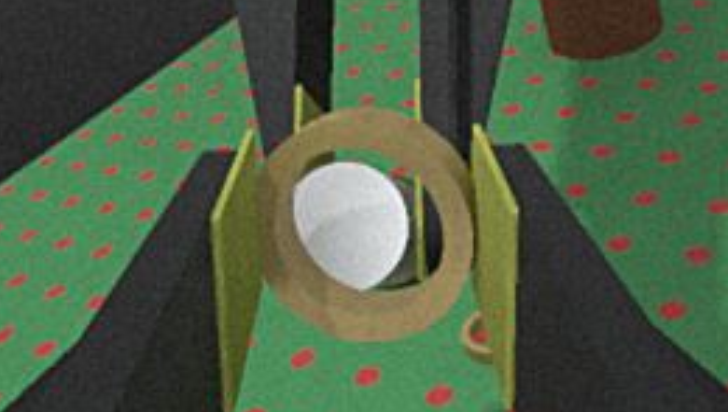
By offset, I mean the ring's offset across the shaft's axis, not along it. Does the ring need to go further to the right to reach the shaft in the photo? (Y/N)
N
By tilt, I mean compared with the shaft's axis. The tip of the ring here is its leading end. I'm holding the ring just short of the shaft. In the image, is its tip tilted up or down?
Up
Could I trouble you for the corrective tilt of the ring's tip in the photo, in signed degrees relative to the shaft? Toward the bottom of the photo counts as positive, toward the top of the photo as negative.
+22°
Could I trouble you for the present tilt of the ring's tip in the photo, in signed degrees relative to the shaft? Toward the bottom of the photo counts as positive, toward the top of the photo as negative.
-22°
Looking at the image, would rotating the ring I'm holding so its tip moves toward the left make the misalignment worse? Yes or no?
No
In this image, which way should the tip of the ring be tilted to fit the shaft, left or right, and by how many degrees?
Left, 5 degrees
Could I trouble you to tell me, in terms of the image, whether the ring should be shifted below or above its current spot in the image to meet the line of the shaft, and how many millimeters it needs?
Below, 1.2 mm
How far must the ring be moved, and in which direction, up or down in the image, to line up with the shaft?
1.2 mm down
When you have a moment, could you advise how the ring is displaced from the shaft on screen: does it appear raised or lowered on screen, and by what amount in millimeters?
Raised, 1.2 mm
